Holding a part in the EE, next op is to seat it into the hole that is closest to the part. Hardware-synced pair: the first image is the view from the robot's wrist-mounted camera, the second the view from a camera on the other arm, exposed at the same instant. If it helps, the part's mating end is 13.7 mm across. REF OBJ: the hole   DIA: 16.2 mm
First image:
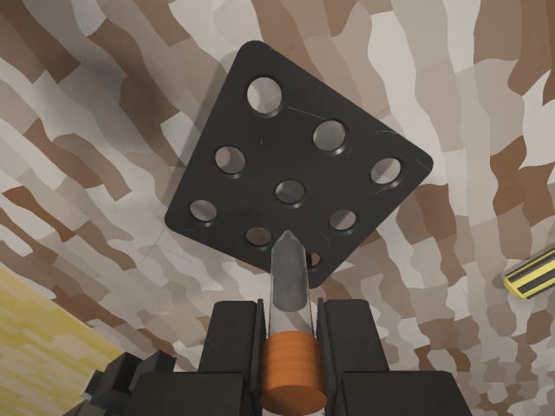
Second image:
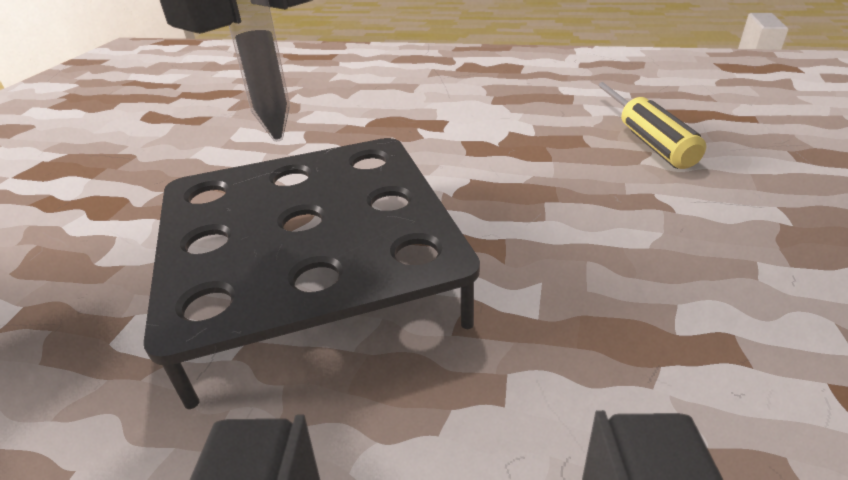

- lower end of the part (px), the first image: (287,233)
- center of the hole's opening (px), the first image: (290,194)
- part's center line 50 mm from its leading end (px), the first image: (291,337)
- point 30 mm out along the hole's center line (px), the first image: (291,226)
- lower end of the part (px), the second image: (278,139)
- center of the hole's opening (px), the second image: (301,217)
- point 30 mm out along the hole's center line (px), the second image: (285,151)
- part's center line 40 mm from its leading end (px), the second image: (251,25)
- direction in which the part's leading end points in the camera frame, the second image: [0.05, 0.80, 0.60]
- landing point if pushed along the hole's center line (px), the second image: (297,219)
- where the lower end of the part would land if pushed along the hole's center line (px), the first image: (286,194)

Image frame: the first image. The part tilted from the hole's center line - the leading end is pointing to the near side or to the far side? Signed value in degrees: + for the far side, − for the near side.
0
